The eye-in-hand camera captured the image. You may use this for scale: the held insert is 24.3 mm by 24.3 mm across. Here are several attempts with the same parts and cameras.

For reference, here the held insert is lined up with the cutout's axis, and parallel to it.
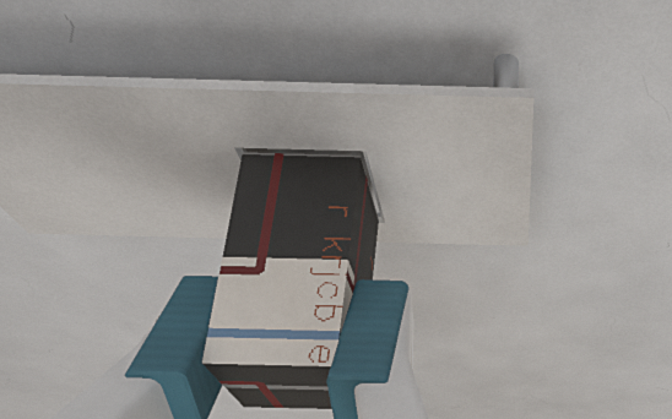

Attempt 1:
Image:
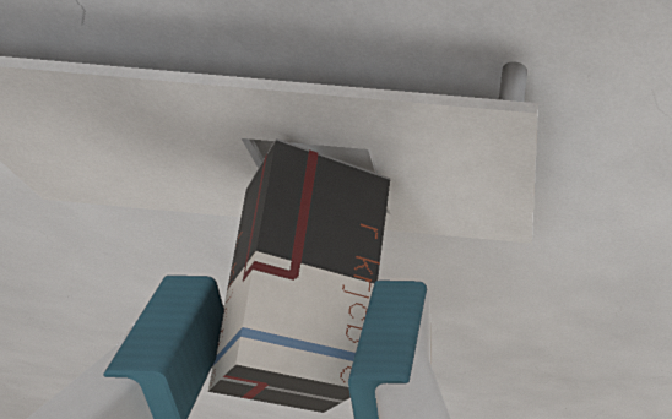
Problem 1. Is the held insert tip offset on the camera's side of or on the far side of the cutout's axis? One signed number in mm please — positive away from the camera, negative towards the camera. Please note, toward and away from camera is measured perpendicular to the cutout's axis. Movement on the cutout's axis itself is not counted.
-2.4
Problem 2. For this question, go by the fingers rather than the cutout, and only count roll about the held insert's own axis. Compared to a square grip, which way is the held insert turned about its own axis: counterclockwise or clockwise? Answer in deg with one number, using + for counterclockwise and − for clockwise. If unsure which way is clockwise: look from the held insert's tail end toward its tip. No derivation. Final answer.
-31
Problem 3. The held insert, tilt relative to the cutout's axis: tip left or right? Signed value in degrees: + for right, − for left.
-2
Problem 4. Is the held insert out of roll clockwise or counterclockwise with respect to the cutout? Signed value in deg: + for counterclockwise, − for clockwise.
-32
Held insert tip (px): x=316, y=183
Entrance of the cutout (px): x=320, y=178

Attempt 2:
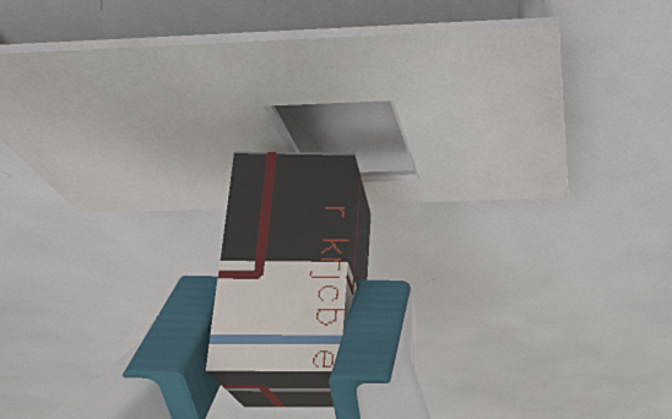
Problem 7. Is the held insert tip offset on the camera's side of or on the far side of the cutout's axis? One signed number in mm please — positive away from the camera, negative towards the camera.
6.2
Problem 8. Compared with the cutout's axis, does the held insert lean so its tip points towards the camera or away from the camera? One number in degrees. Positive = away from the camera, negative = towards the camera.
-3
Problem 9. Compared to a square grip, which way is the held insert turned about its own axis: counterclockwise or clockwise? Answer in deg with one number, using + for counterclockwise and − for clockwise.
-2
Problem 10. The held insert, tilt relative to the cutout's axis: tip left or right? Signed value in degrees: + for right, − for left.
-3
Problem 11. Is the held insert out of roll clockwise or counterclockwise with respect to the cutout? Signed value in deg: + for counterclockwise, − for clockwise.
-7
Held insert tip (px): x=307, y=184
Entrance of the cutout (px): x=347, y=145

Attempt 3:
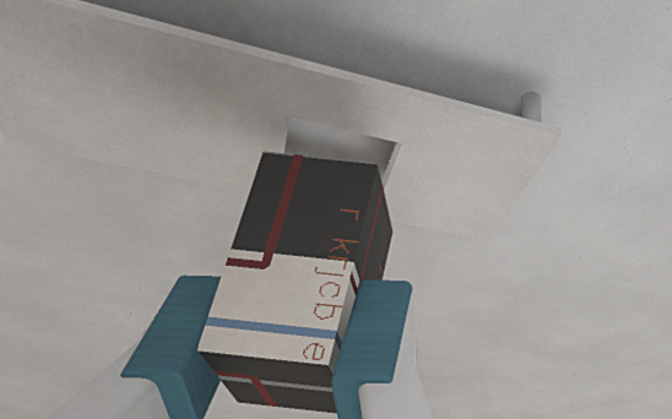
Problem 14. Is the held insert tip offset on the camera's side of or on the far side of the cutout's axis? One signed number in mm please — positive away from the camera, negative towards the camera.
-14.8
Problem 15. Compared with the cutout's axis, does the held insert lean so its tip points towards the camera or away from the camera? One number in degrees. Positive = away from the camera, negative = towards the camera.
3
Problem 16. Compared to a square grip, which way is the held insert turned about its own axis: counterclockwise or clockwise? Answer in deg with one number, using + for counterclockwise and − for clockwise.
0
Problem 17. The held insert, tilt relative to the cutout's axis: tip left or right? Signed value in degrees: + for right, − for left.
7
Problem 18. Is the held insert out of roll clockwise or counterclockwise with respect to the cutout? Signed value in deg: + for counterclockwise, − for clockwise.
20
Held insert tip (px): x=332, y=193
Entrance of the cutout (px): x=336, y=161

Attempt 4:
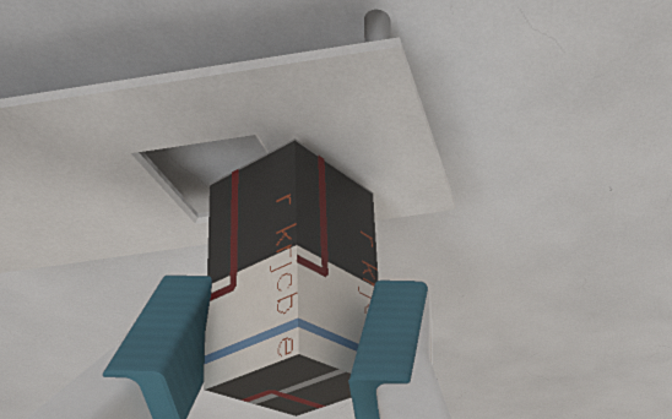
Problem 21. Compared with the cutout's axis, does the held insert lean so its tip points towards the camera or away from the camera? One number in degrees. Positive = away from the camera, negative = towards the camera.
-1
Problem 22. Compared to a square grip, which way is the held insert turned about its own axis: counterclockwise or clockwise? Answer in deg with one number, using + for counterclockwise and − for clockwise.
30
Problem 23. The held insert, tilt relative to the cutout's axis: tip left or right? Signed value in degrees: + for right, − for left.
-2
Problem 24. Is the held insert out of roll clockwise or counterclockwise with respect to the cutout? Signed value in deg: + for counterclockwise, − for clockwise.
23
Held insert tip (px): x=293, y=188
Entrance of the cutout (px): x=224, y=182

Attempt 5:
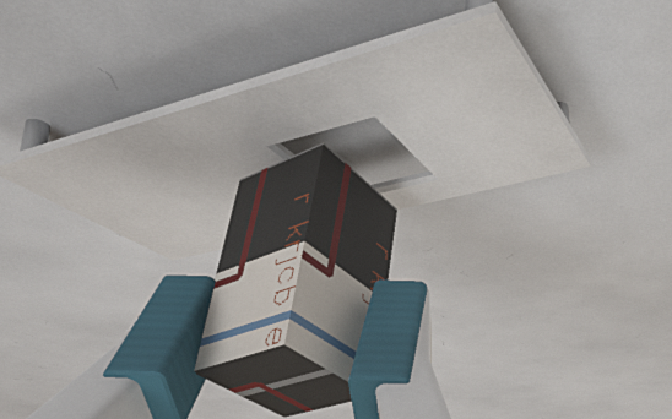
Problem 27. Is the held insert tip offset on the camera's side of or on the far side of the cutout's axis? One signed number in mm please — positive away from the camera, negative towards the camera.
5.0
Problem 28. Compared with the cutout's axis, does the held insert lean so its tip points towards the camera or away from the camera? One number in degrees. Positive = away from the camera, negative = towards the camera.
9
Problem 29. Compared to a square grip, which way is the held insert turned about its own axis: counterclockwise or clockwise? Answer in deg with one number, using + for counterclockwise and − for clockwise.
31
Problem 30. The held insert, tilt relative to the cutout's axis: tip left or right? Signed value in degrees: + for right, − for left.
5
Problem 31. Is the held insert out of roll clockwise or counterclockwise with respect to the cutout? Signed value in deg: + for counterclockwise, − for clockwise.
8
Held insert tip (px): x=320, y=194
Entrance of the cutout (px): x=356, y=163

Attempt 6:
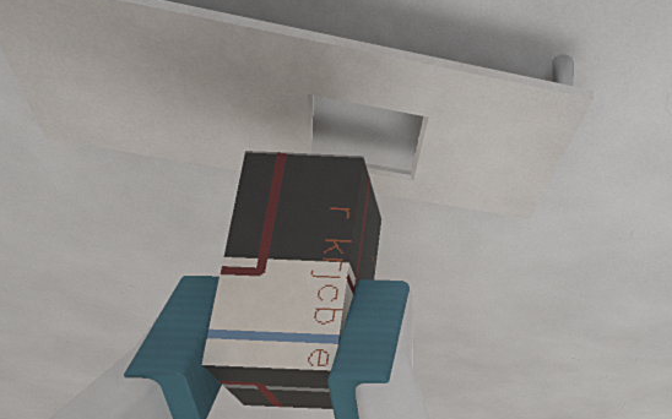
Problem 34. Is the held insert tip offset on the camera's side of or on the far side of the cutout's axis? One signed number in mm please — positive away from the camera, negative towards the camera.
-8.2
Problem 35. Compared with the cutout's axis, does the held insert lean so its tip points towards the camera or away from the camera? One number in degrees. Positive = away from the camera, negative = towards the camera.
0
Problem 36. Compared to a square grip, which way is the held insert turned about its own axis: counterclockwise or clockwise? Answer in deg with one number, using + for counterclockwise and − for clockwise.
0
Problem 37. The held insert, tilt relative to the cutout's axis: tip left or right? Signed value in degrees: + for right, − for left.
1
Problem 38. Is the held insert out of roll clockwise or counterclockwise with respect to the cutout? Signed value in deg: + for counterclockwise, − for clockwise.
14
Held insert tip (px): x=318, y=186
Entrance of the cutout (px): x=364, y=141

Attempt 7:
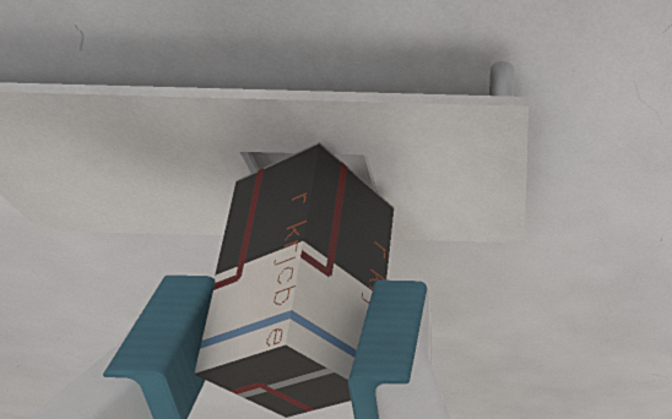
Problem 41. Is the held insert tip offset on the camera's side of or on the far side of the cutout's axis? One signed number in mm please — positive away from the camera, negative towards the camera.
-2.9
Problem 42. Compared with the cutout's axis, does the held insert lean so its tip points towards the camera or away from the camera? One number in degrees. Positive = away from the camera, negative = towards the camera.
6
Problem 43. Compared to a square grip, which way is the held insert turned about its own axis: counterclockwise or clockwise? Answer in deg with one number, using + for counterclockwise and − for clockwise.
31
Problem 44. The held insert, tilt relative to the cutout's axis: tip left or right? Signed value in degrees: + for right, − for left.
1
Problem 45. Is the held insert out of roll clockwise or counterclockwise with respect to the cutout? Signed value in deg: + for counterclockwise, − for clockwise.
31
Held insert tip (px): x=316, y=194
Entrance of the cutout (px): x=317, y=188
